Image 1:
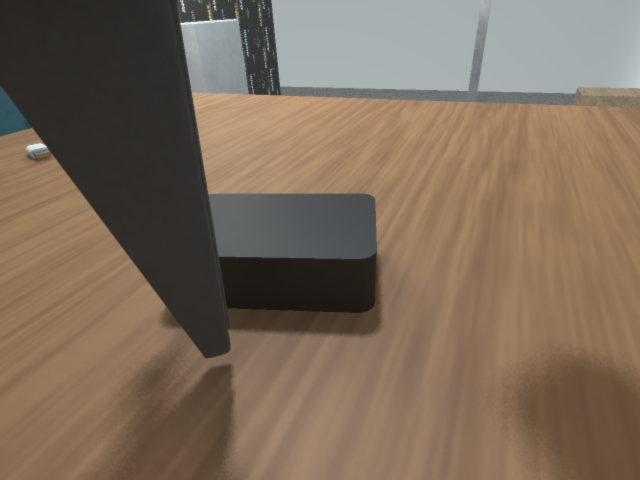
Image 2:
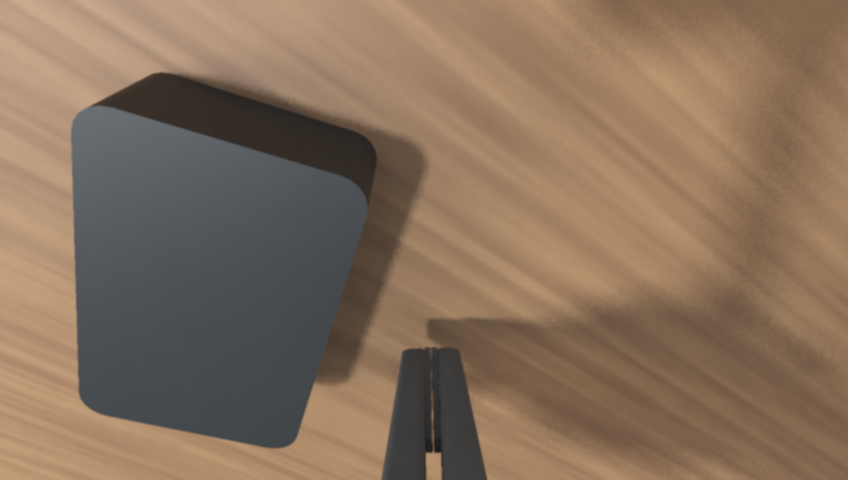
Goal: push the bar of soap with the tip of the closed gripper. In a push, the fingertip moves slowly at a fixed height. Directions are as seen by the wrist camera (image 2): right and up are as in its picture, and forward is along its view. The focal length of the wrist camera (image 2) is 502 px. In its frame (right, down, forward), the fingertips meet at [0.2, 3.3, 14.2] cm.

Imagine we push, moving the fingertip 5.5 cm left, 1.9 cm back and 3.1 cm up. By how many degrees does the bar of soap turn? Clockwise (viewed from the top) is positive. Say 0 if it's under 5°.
-22

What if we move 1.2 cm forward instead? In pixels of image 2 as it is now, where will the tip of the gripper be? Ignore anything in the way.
[430, 346]

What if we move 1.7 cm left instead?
[369, 354]

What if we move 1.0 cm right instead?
[466, 354]

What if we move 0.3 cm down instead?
[431, 366]
